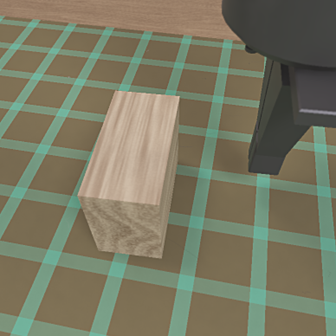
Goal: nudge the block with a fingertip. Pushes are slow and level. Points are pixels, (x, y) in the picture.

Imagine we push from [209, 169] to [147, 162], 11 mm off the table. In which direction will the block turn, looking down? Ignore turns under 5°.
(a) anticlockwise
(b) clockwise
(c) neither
a
